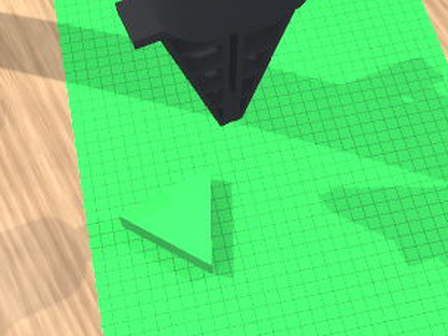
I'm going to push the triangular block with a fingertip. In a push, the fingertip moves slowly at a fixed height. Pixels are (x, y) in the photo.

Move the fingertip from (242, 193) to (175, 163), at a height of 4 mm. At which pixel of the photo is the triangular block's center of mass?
(180, 220)

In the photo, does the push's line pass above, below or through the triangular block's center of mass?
Above it

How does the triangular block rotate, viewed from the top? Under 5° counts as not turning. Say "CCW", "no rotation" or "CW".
CCW
